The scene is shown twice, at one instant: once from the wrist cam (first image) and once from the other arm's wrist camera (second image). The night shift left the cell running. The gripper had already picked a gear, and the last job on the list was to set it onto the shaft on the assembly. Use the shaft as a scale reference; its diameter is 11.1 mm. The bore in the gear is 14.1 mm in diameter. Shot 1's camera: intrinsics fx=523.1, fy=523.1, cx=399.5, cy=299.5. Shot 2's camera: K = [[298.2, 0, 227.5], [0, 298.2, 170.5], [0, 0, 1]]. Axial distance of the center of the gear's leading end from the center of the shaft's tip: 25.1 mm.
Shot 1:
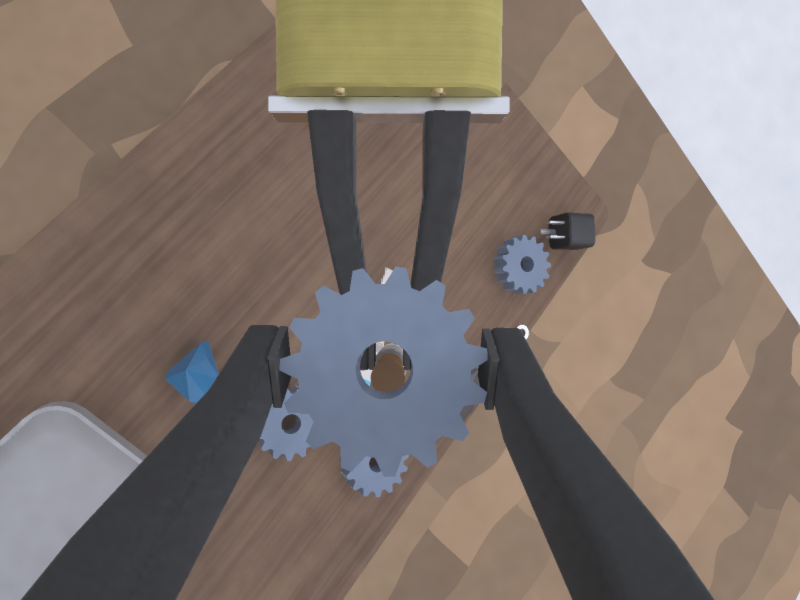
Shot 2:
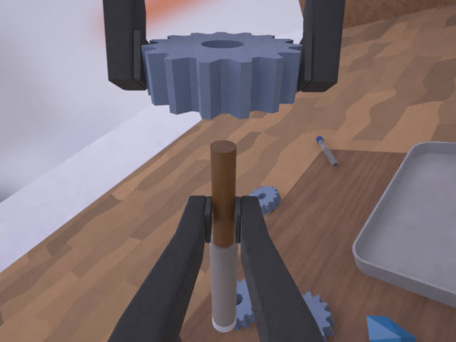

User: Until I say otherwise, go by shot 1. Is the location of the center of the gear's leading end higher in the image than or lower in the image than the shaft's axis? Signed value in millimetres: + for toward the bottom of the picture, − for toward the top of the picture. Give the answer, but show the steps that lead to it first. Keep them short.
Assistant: Leading end at (385, 365), shaft at (387, 377)
Gap along the axis ≈ 25.1 mm
Pushed straight on, it lands at (387, 360)
Its miss has a component of 17.2 px toward the top of the picture
Scale that way ≈ 3.13 px/mm
Offset = 17.2 / 3.13 = 5.5 mm
Answer: -5.5

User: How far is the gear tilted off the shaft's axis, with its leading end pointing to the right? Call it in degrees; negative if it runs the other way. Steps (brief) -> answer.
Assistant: Leading end at (385, 365)
10 mm back along its center line: (384, 368)
If it were straight, that would be at (384, 368)
The difference has a component of 0.0 px to the right
At about 3.92 px/mm, that's 0.0 / 3.92 = 0.0 mm
Its tail end leans asin(0.0 / 10) = 0° that way
Answer: 0

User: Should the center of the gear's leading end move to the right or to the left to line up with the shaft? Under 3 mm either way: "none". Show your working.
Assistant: Leading end at (385, 365), shaft at (387, 377)
Gap along the axis ≈ 25.1 mm
Pushed straight on, it lands at (387, 360)
Its miss has a component of 0.4 px to the left
Scale that way ≈ 3.11 px/mm
Offset = 0.4 / 3.11 = 0.1 mm
Answer: none
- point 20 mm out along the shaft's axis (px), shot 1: (386, 384)
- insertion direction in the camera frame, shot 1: [-0.01, 0.06, 1.00]
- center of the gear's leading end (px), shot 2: (222, 90)
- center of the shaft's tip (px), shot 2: (223, 146)
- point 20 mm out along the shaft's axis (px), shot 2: (222, 99)
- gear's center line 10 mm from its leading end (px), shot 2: (222, 61)
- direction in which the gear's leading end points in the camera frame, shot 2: [0.00, 0.84, 0.55]
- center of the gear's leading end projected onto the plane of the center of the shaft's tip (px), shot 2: (223, 152)

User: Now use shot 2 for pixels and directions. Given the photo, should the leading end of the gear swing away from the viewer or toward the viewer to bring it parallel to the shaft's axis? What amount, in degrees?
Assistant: 0°
